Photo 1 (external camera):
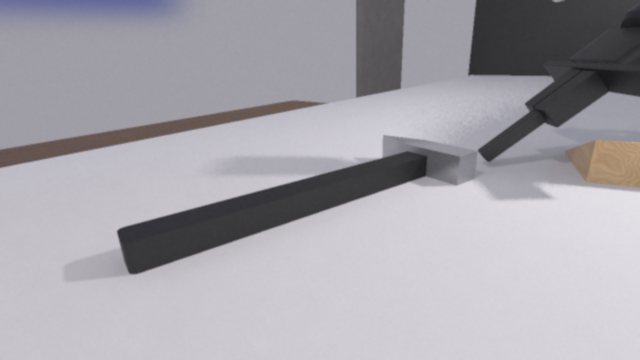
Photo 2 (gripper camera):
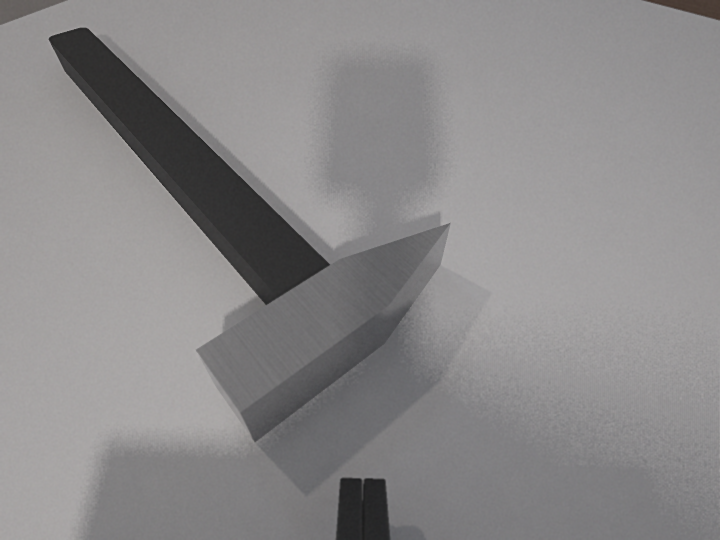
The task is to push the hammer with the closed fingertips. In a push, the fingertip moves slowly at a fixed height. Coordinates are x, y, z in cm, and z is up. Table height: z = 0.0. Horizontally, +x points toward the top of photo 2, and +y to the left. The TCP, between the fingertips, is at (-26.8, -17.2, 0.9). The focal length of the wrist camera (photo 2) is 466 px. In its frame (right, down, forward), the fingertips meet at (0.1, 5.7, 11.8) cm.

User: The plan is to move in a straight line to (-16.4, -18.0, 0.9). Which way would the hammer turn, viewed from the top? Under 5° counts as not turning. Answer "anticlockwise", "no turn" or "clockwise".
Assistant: anticlockwise
